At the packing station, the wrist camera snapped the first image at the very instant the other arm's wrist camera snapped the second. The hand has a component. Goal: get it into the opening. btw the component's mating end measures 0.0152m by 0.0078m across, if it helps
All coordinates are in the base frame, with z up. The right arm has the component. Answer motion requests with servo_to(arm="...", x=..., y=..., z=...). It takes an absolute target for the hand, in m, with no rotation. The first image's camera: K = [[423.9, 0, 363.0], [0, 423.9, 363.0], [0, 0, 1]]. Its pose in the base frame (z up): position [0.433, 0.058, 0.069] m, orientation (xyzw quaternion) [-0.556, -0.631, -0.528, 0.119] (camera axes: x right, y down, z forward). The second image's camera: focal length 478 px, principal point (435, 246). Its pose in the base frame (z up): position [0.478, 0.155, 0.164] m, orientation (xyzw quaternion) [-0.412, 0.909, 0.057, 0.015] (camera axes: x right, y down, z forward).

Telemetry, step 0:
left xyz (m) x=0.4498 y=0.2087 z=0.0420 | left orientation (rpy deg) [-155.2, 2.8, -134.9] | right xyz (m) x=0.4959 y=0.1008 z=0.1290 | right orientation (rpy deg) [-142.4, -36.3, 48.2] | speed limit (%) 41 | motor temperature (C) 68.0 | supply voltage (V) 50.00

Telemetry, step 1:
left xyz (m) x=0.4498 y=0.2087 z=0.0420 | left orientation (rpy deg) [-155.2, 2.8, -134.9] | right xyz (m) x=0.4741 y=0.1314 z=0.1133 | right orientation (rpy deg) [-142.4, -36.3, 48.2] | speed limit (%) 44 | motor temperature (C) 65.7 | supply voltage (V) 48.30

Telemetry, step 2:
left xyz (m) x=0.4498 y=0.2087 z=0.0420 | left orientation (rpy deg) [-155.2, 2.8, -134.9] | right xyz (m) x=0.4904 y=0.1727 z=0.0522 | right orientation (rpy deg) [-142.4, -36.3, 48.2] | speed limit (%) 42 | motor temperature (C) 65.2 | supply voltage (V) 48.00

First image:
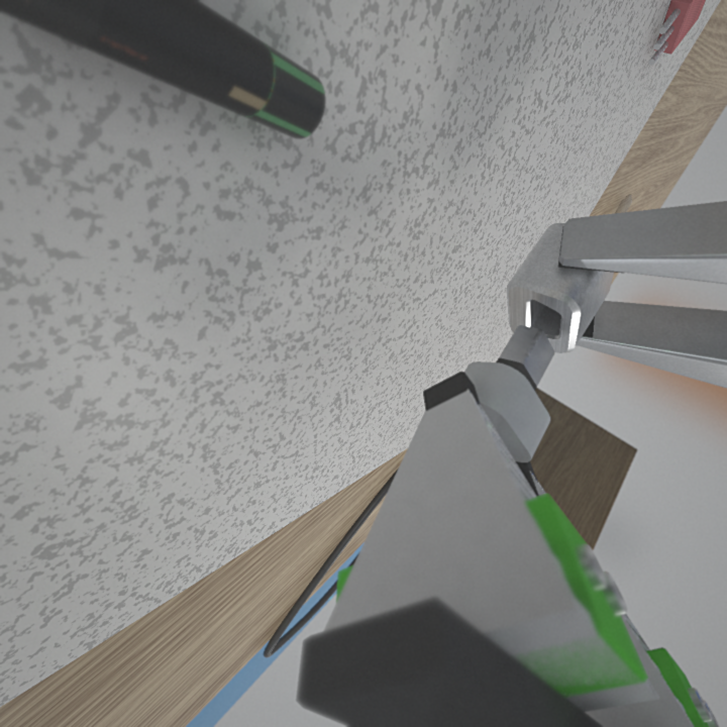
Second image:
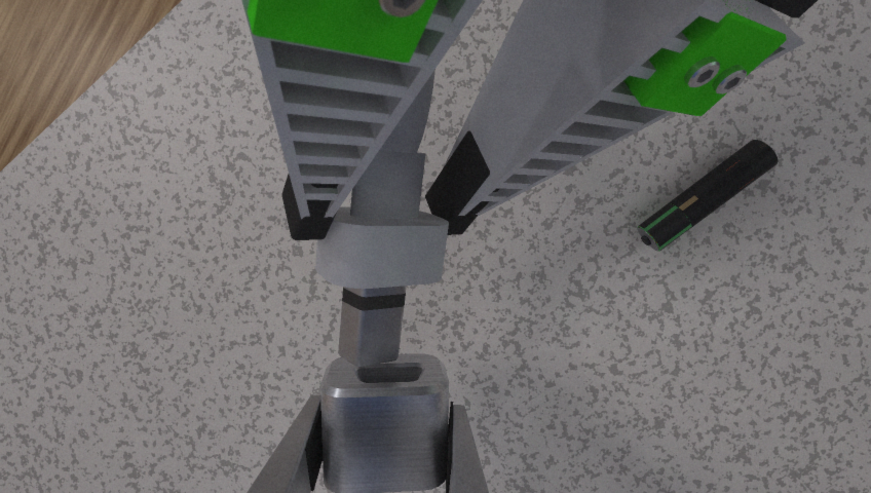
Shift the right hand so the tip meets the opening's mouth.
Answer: servo_to(arm="right", x=0.4843, y=0.1725, z=0.0506)
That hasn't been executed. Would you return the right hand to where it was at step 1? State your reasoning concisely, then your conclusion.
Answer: Now at x=0.4904 y=0.1727 z=0.0522
Move by x=-0.0163 y=-0.0413 z=0.0611
x: 0.4904 - 0.0163 = 0.4741
y: 0.1727 - 0.0413 = 0.1314
z: 0.0522 + 0.0611 = 0.1133
Answer: servo_to(arm="right", x=0.4741, y=0.1314, z=0.1133)
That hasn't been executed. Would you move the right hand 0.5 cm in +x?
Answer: servo_to(arm="right", x=0.4954, y=0.1727, z=0.0522)
